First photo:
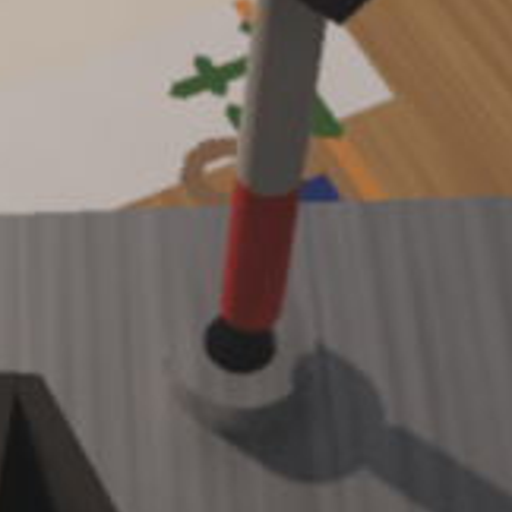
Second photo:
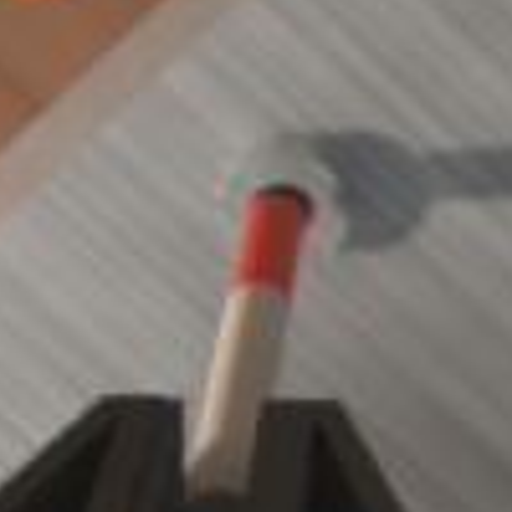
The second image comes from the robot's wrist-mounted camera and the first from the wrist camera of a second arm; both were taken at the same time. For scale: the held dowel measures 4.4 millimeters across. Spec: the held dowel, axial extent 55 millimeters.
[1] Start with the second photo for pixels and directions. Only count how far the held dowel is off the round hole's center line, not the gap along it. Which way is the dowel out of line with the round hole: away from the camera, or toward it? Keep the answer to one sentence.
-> It is out of line toward the camera.
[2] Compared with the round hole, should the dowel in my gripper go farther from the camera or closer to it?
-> It should go farther from the camera.
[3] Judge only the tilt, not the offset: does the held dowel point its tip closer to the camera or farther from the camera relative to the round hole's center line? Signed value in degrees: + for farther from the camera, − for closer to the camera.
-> 2
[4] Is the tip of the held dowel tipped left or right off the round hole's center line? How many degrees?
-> 0 deg
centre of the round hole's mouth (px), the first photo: [240, 341]
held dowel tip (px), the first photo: [251, 304]
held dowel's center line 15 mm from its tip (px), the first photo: [269, 172]
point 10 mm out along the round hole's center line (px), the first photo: [247, 261]
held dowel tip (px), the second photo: [275, 219]
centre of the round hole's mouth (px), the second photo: [282, 213]
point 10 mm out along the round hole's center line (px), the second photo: [271, 274]
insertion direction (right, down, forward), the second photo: [0.01, -0.35, 0.94]
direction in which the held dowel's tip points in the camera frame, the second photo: [0.00, -0.32, 0.95]
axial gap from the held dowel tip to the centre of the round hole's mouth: 3.3 mm
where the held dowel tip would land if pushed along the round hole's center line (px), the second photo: [279, 200]
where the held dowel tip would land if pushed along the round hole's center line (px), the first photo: [248, 329]
